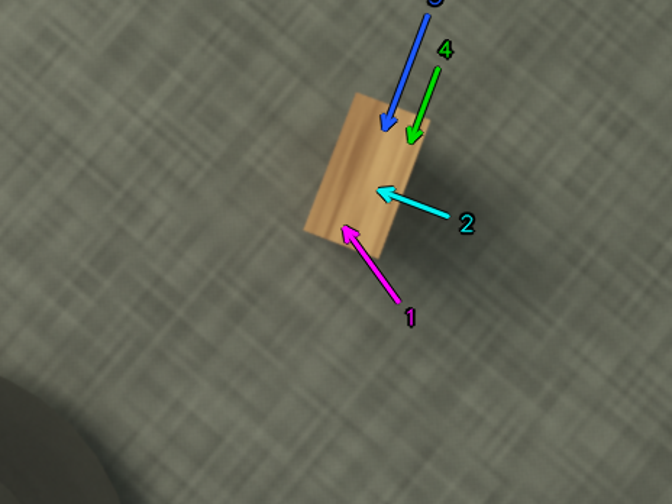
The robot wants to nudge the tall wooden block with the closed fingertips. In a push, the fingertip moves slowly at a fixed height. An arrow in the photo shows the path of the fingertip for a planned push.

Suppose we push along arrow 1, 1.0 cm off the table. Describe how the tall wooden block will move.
It slides, and turns clockwise by about 20° (seen from above).
